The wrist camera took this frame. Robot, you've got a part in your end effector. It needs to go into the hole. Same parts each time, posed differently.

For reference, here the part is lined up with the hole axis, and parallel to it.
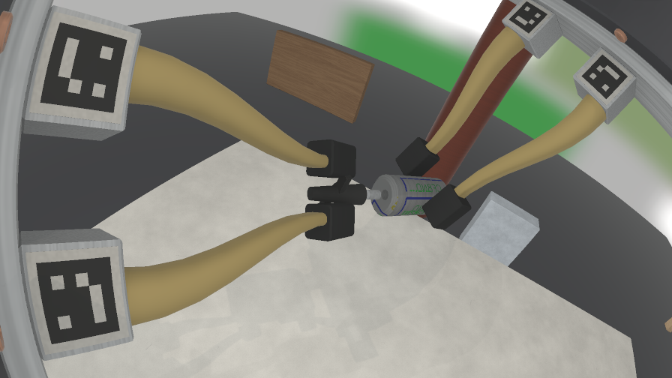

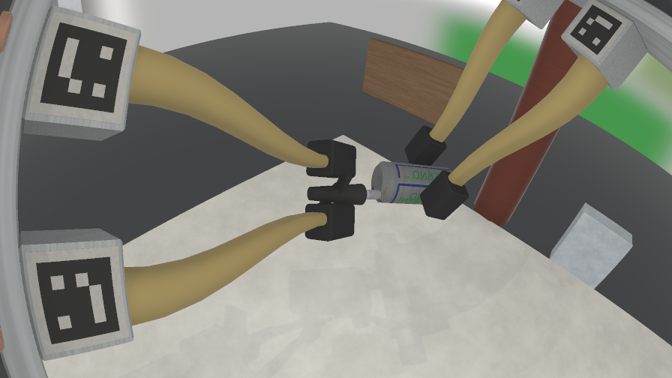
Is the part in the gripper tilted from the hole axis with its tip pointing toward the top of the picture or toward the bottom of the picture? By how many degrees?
up, 1°
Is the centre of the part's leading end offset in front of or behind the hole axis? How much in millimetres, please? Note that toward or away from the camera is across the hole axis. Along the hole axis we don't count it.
in front, 3.8 mm
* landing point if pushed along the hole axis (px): (381, 194)
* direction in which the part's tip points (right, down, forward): [0.84, 0.02, 0.54]

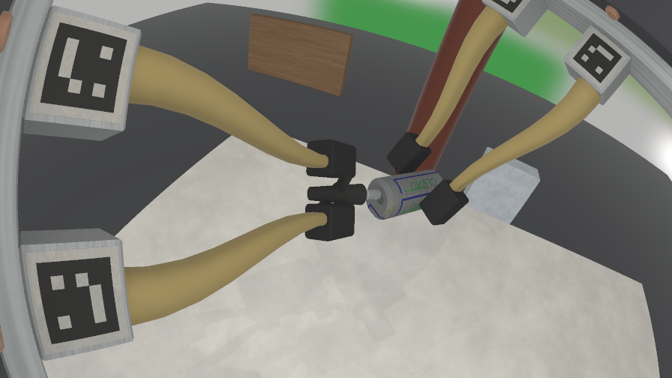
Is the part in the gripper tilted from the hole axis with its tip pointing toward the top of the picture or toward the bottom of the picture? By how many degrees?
down, 10°
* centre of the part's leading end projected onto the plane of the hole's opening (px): (379, 194)
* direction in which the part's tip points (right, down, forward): [0.84, 0.02, 0.54]

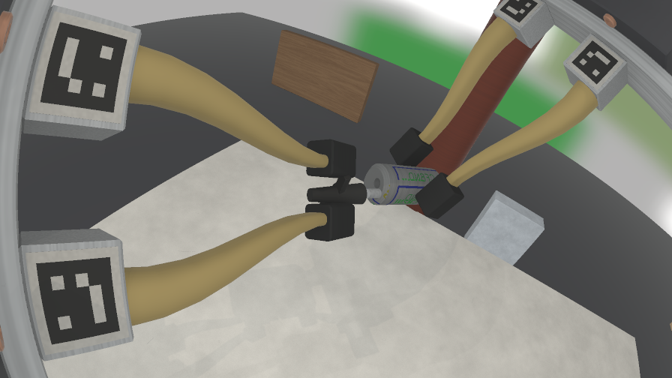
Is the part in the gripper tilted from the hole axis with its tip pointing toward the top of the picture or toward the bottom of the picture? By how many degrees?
up, 2°
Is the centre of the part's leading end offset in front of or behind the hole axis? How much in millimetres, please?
in front, 3.1 mm
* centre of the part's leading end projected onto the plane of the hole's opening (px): (381, 193)
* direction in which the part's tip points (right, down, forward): [0.85, -0.01, 0.52]

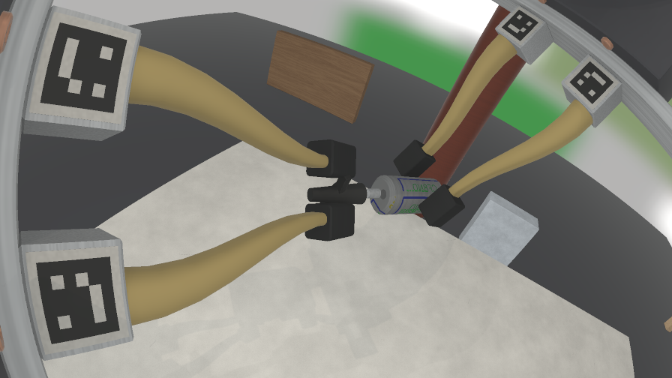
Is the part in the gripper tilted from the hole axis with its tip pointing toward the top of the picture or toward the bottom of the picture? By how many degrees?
up, 2°
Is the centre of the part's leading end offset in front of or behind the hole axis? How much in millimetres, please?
in front, 6.0 mm
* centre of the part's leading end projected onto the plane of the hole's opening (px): (393, 193)
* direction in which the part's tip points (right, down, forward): [0.85, -0.01, 0.53]

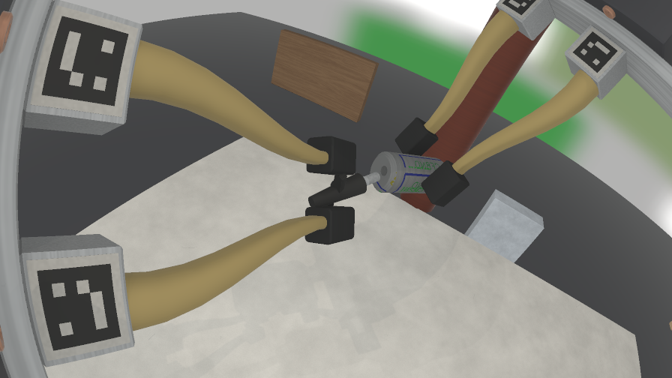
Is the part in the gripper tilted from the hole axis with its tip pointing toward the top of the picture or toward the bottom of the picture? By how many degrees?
up, 20°
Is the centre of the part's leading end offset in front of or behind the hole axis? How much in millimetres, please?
in front, 2.8 mm
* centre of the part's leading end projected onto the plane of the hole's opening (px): (388, 176)
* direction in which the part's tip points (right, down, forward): [0.81, -0.33, 0.49]

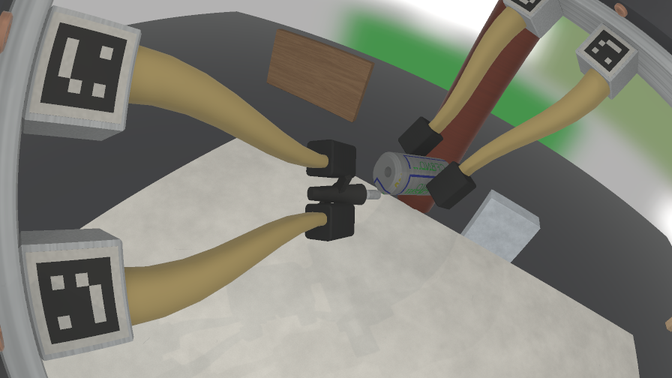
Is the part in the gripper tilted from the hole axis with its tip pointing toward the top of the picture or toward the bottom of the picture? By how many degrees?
0°
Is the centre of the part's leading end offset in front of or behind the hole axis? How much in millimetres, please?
behind, 2.6 mm
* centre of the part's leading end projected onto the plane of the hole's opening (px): (382, 194)
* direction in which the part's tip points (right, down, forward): [0.84, 0.02, 0.54]

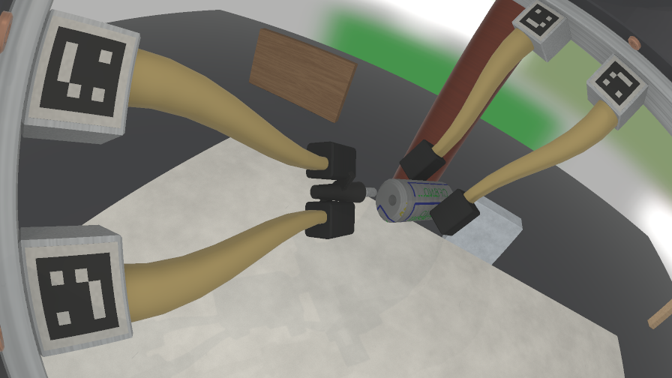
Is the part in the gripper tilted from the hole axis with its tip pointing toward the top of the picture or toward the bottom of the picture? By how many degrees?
up, 1°
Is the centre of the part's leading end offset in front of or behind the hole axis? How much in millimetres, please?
behind, 9.0 mm
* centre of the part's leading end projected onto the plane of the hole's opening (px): (375, 192)
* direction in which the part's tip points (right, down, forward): [0.74, 0.01, 0.68]
